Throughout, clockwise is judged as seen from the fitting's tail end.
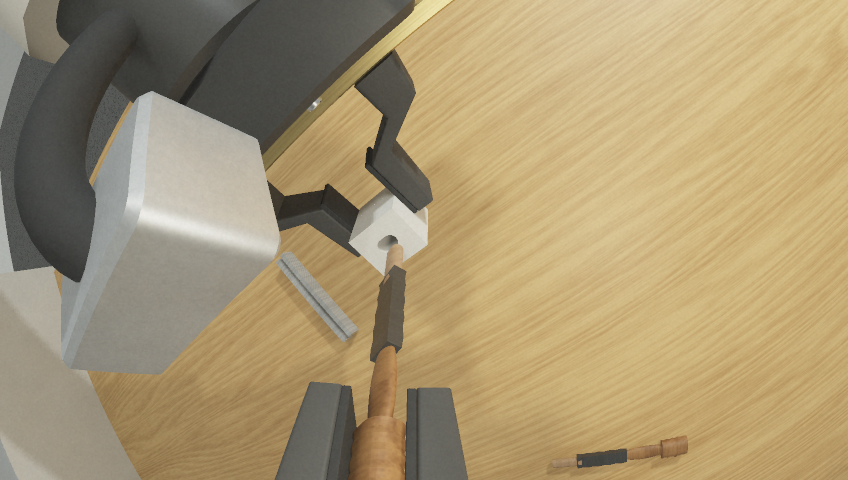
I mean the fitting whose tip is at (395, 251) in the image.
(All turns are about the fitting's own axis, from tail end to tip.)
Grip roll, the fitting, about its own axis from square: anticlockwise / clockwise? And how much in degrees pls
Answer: 31° clockwise
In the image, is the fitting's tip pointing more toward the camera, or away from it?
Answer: away
